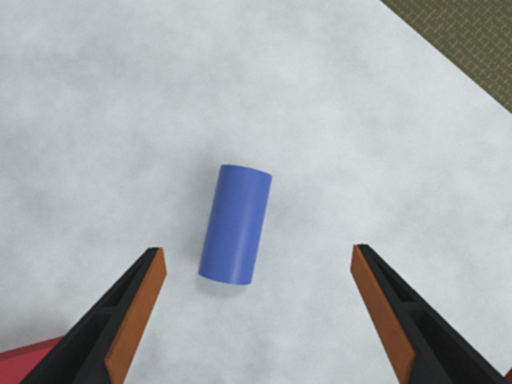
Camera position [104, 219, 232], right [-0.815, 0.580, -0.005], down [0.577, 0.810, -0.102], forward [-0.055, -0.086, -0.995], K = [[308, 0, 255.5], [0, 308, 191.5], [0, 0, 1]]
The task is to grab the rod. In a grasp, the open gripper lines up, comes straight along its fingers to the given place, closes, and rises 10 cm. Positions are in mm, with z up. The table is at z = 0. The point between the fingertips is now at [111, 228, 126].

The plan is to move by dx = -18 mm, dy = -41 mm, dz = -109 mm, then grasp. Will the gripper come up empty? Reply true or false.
false

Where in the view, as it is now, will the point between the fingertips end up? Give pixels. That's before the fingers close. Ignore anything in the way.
[244, 178]

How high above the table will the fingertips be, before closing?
17 mm
